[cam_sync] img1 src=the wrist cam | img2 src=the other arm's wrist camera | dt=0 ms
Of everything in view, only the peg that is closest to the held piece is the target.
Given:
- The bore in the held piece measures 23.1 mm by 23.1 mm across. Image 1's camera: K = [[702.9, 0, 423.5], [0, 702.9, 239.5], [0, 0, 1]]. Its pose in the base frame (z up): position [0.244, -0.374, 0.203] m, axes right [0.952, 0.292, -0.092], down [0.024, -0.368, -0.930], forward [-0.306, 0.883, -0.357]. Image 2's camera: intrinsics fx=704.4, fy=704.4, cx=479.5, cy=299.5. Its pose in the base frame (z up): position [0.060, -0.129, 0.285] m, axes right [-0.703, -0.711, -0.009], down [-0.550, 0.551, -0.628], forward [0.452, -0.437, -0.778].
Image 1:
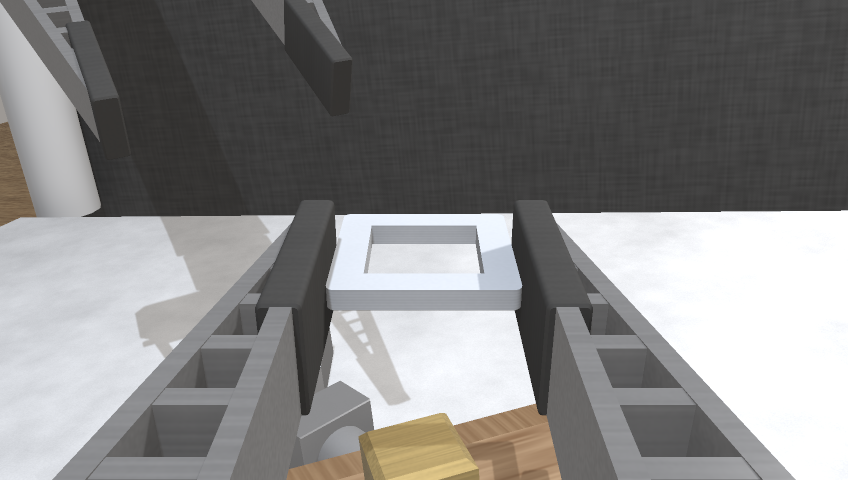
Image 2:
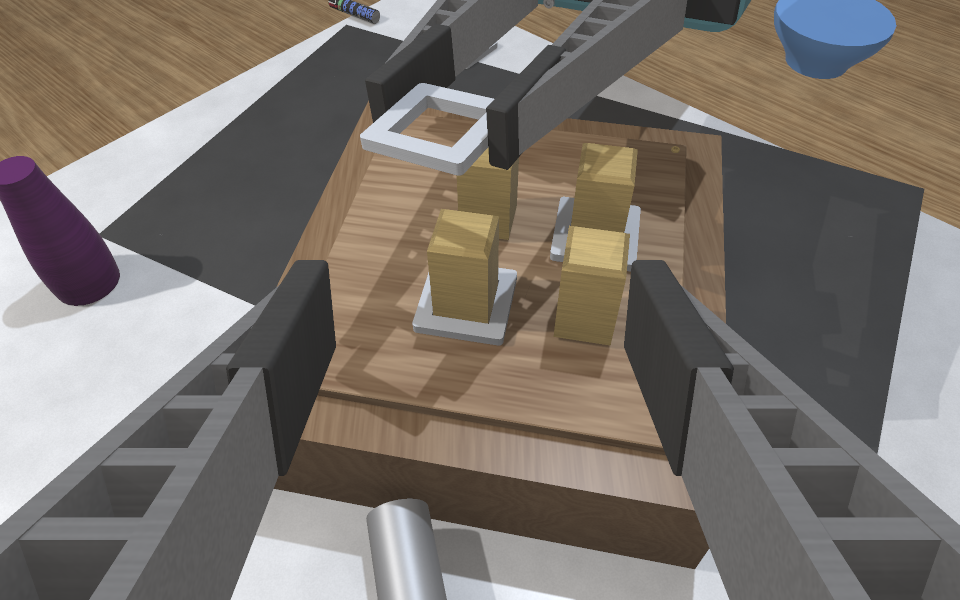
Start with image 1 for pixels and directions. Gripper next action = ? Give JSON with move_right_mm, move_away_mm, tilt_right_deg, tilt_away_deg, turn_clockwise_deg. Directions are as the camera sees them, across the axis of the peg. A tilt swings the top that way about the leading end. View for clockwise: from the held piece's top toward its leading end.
{"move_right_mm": -6.1, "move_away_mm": -1.8, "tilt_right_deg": -5, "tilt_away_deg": 4, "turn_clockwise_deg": -17}
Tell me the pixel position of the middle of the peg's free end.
(414, 444)
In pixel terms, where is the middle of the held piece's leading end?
(424, 267)
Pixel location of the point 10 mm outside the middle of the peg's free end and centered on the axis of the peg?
(410, 407)
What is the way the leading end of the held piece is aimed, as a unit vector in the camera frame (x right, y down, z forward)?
[0.00, 0.91, 0.42]
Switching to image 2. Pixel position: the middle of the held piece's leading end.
(440, 132)
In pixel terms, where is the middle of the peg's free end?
(463, 229)
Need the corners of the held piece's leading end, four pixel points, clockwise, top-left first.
(360, 149), (421, 94), (517, 116), (461, 177)
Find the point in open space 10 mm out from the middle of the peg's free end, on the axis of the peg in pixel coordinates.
(462, 209)
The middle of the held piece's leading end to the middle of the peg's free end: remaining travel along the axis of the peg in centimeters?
4.26 cm
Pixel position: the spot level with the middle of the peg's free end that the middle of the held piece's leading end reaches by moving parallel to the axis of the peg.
(446, 227)
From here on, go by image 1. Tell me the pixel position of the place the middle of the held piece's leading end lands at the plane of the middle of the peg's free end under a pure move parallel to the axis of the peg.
(440, 436)
